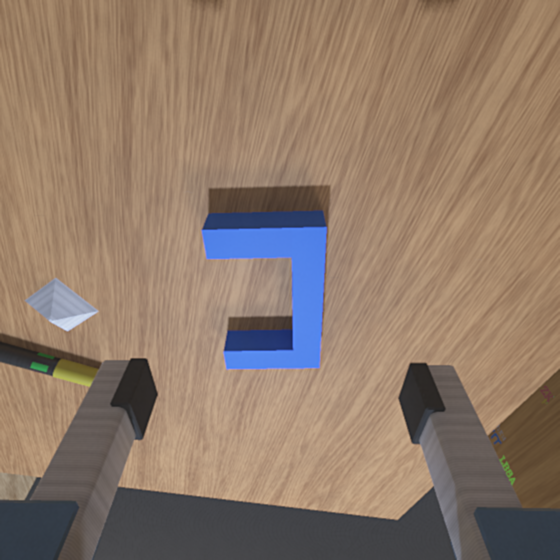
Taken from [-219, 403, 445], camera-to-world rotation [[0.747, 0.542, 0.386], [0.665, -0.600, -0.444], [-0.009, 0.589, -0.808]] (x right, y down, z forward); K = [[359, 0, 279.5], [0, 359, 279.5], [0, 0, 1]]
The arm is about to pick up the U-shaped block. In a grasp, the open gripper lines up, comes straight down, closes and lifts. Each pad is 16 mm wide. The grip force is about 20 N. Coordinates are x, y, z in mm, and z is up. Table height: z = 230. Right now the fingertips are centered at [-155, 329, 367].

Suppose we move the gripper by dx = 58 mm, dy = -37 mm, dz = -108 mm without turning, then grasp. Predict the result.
The fingers miss it, and close on air.

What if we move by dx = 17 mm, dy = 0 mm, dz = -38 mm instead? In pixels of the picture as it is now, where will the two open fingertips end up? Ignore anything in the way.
[213, 324] and [403, 327]

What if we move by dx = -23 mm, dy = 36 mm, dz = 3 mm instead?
[140, 280] and [465, 285]

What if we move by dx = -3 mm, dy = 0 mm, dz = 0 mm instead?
[144, 372] and [397, 376]

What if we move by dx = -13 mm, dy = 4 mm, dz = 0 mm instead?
[124, 353] and [388, 357]

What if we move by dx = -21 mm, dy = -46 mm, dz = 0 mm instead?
[41, 411] and [268, 414]

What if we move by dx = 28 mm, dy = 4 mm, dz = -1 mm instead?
[228, 402] and [458, 406]

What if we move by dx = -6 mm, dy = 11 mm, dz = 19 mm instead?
[133, 405] and [441, 409]

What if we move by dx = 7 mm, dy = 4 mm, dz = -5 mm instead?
[181, 369] and [421, 373]
